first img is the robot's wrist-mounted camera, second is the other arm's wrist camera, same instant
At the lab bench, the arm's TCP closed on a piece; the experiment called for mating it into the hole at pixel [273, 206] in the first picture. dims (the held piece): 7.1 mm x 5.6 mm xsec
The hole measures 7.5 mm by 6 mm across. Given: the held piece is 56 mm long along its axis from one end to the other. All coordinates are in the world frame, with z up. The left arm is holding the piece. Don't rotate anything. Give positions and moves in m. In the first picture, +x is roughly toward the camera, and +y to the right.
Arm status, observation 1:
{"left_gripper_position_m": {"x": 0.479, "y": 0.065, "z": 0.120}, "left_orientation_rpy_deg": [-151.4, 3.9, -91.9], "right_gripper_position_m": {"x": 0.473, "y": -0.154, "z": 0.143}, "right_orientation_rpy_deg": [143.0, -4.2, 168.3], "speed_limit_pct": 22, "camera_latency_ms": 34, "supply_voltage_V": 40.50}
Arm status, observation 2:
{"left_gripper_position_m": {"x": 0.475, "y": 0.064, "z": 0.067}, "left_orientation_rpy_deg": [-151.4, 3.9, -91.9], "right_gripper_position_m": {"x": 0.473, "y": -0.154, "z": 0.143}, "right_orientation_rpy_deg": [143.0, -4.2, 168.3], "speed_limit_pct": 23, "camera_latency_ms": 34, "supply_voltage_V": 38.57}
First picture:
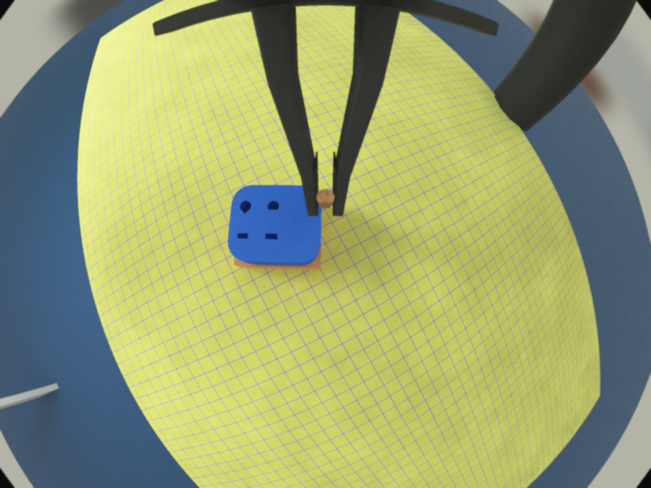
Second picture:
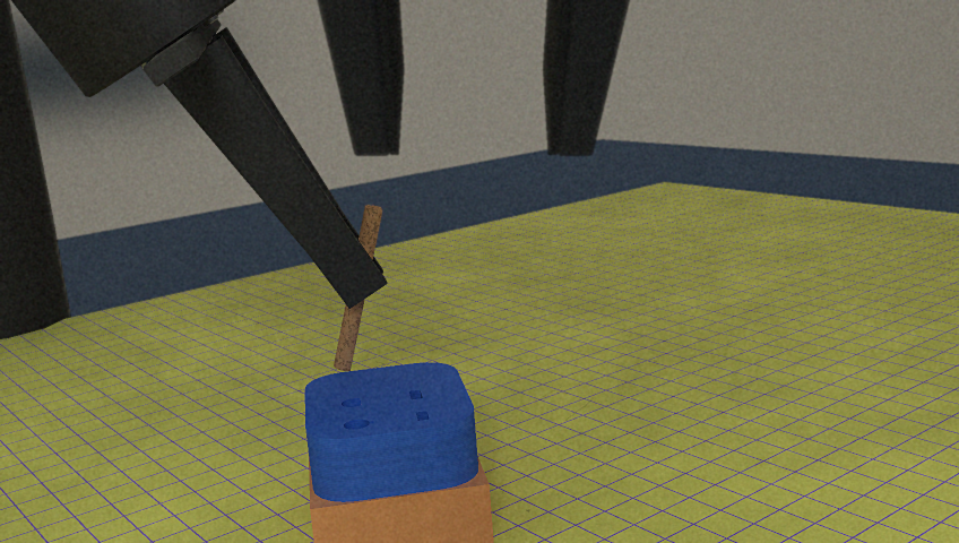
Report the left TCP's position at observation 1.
{"x": 0.479, "y": 0.065, "z": 0.120}
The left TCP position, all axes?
{"x": 0.475, "y": 0.064, "z": 0.067}
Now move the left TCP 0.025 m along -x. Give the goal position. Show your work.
Now at {"x": 0.475, "y": 0.064, "z": 0.067}
Move by {"x": -0.025, "y": 0.000, "z": 0.000}
x: 0.475 - 0.025 = 0.450
y: 0.064 + 0.000 = 0.064
z: 0.067 + 0.000 = 0.067
Answer: {"x": 0.450, "y": 0.064, "z": 0.067}
